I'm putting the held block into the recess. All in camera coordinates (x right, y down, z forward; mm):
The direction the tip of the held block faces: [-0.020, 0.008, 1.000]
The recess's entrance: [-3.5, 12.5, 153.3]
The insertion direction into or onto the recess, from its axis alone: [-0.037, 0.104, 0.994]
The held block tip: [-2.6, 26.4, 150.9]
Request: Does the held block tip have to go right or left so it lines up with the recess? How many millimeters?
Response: 0.9 mm left
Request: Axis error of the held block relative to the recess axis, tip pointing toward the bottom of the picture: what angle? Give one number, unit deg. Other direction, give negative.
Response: -5
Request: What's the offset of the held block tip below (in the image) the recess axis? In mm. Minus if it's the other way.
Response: +14.1
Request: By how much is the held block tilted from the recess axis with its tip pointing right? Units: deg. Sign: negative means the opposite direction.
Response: +1
